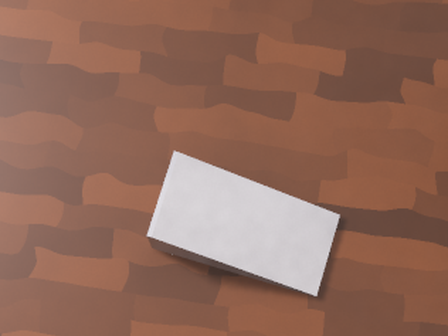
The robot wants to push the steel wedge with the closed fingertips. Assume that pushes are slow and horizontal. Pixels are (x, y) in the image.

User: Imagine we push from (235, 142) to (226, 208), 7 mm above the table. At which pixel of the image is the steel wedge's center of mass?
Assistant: (224, 221)

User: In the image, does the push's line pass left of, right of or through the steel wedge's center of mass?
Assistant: Through it

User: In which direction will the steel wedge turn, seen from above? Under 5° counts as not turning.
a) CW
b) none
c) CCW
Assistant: b
